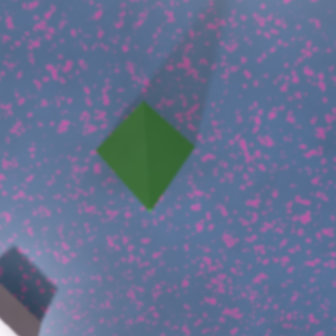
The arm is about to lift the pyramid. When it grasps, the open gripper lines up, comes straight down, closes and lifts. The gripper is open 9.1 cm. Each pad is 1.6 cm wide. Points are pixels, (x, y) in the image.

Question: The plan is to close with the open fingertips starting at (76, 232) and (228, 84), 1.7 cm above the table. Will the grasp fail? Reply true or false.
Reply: false
